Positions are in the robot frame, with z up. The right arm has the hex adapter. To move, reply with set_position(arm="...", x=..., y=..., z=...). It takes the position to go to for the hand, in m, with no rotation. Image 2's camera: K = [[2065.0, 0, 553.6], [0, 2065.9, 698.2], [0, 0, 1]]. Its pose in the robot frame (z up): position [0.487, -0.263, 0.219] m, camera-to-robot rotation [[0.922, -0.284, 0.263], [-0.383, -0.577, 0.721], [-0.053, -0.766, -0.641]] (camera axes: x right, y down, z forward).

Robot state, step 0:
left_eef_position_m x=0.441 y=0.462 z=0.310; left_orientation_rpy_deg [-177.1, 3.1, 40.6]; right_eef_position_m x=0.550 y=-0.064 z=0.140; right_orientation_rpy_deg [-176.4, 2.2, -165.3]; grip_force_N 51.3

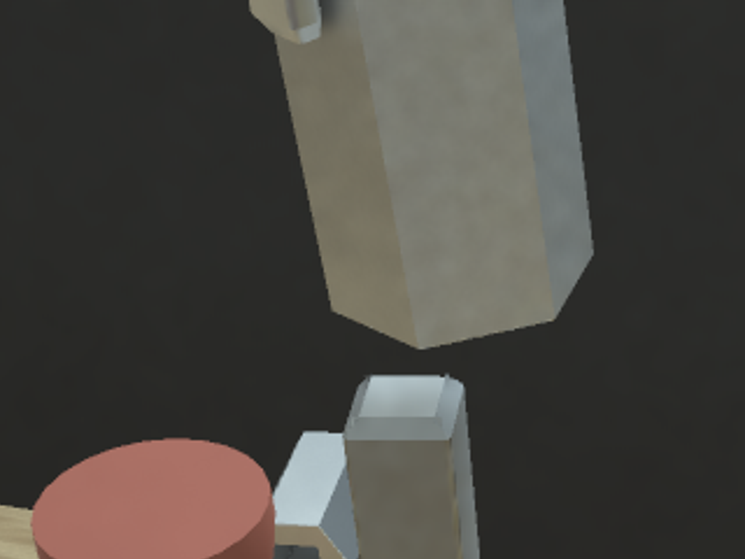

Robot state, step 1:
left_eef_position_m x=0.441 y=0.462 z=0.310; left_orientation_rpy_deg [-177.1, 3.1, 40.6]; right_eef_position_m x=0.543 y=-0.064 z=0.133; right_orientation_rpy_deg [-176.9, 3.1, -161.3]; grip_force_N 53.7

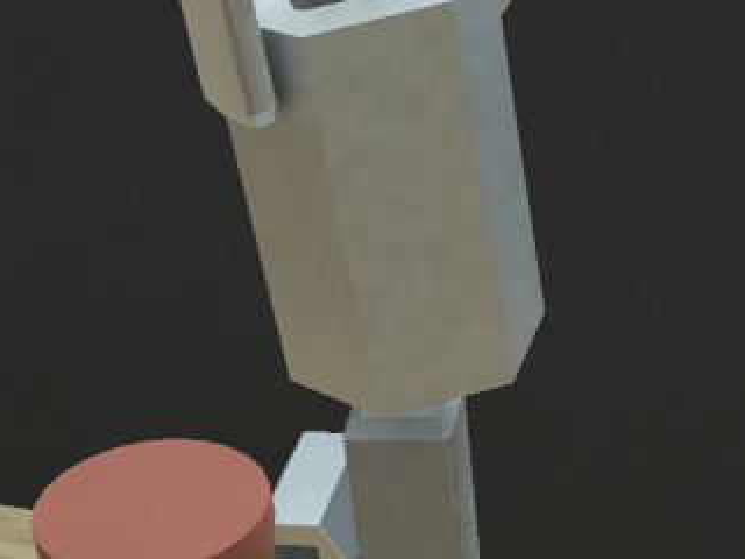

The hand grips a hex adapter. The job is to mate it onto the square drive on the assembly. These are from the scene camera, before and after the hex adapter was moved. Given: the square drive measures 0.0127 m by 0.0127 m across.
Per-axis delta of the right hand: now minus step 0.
x=-0.007 y=0.000 z=-0.007
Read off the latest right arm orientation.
[-176.9, 3.1, -161.3]
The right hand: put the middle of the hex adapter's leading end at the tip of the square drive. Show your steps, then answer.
Now at x=0.543 y=-0.064 z=0.133
Move by x=-0.002 y=0.003 z=-0.007
x: 0.543 - 0.002 = 0.541
y: -0.064 + 0.003 = -0.061
z: 0.133 - 0.007 = 0.126
Final answer: set_position(arm="right", x=0.541, y=-0.061, z=0.126)
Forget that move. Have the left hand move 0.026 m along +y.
set_position(arm="left", x=0.441, y=0.488, z=0.310)
